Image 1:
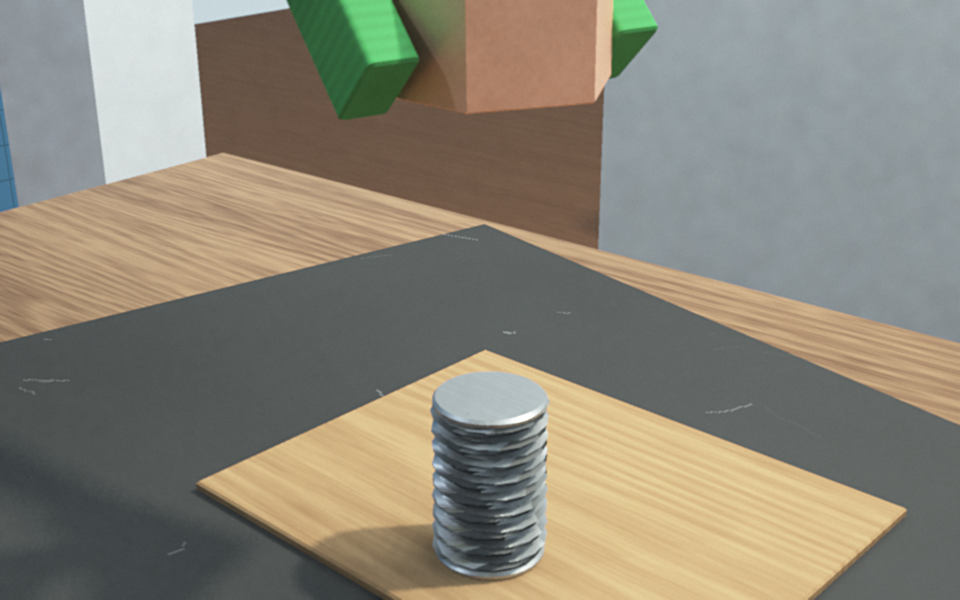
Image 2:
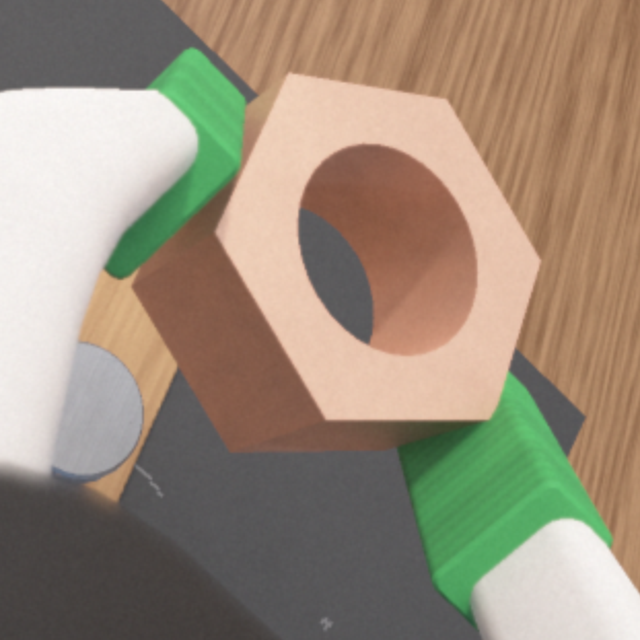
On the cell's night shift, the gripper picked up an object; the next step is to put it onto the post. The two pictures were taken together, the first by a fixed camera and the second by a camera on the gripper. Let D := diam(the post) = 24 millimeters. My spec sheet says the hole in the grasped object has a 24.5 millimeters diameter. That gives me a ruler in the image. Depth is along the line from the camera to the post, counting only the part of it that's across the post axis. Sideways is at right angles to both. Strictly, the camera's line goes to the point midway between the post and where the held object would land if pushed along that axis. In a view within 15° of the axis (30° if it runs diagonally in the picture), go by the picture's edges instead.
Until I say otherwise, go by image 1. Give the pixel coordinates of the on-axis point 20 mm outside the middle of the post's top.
[489, 301]
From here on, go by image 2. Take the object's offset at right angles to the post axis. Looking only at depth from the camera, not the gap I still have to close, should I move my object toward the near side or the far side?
Toward the near side.
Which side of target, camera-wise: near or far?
Far.
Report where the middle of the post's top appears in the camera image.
[82, 408]
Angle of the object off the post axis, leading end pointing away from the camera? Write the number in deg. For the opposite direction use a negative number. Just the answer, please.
0
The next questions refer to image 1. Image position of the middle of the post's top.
[489, 395]
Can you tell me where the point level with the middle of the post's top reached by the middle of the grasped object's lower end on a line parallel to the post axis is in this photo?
[494, 399]
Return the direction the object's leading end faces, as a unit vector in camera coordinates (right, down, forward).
[0.01, 0.92, 0.38]
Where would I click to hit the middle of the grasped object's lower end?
[495, 85]
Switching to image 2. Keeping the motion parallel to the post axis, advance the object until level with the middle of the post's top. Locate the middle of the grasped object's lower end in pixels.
[90, 400]
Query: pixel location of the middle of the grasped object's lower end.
[292, 296]
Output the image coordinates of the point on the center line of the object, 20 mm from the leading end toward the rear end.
[389, 248]
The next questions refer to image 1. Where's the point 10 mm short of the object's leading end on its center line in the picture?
[494, 28]
